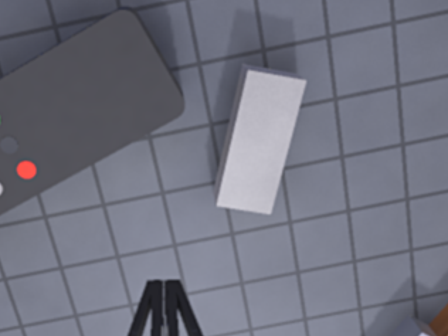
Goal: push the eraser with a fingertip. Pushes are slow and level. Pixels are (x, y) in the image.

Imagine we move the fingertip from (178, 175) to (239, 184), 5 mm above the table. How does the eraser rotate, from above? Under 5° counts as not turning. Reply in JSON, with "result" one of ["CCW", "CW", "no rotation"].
{"result": "CCW"}

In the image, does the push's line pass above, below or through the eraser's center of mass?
Below it

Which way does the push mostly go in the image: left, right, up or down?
right
